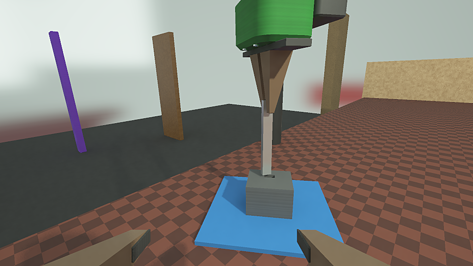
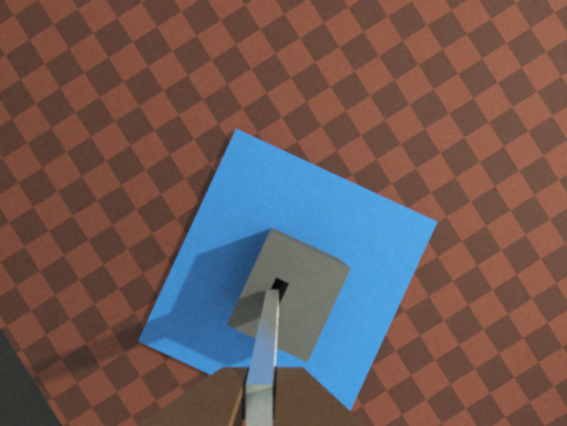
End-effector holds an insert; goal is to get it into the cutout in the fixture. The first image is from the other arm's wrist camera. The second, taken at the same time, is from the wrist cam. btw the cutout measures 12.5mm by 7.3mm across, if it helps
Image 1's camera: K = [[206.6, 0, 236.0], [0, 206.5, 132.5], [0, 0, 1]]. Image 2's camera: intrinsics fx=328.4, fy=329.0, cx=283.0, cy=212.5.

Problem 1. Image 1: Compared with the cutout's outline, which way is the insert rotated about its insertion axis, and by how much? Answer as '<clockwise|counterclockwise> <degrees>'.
counterclockwise 24.8

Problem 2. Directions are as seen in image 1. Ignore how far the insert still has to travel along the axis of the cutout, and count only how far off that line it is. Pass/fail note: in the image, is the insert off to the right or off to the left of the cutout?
Off to the left

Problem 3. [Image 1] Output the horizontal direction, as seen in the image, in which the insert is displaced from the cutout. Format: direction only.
left
